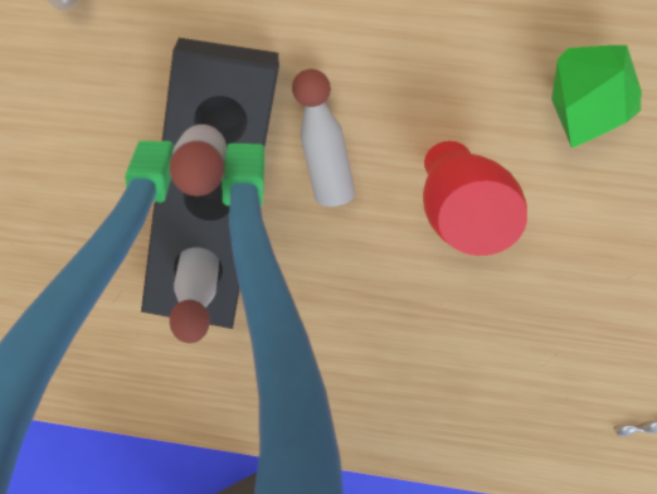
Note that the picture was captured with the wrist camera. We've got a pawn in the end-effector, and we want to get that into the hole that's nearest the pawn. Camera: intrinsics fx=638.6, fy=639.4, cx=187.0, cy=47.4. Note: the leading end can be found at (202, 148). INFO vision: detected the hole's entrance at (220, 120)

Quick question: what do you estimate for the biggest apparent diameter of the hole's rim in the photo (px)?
54 px
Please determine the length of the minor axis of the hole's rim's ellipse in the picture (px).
49 px
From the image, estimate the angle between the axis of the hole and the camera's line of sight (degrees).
23.2°
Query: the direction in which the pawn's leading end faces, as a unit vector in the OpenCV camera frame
[0.05, 0.05, 1.00]
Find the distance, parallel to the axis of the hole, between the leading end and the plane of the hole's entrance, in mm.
23.1 mm
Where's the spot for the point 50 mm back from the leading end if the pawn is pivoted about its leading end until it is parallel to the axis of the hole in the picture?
(183, 236)
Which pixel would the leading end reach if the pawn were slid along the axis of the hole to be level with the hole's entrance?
(208, 120)
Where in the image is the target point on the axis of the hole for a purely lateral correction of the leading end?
(215, 149)
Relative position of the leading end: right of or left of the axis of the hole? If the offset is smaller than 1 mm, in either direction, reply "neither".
Left
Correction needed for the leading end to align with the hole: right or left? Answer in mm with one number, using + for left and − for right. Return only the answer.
-4.2
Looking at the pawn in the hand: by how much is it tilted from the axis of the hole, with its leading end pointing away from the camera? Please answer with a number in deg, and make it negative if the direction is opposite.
19.5
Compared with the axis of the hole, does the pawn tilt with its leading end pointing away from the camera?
Yes
